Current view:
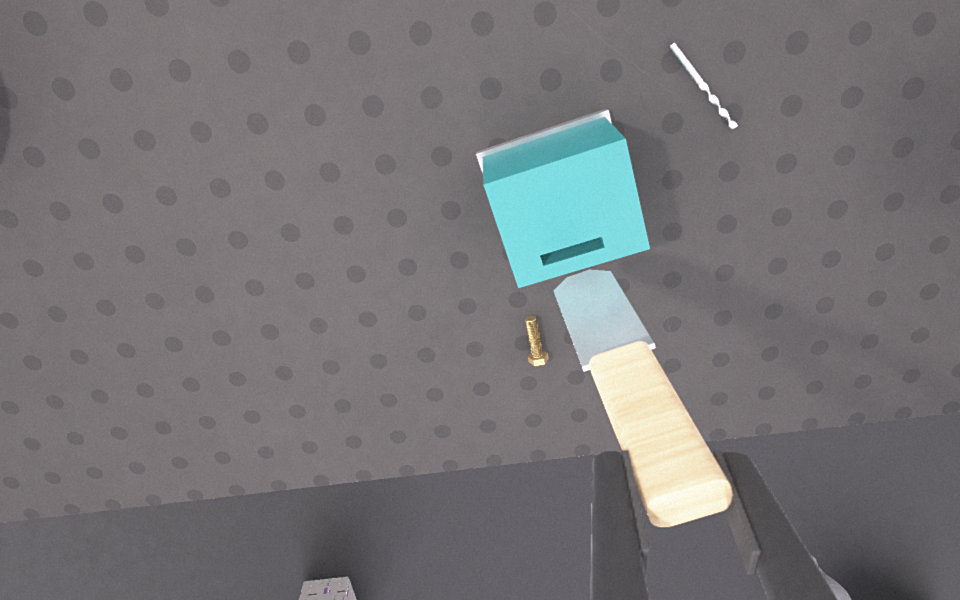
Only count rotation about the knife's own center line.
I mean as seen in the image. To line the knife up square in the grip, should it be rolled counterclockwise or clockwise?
Clockwise
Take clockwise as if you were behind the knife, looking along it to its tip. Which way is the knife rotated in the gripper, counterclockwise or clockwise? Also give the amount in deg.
Counterclockwise, 17.0°
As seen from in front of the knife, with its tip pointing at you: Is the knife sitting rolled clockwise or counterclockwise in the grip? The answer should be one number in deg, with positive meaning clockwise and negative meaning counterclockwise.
17.0
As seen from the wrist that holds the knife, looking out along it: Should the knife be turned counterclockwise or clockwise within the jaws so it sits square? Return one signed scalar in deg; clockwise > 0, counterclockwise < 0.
17.0
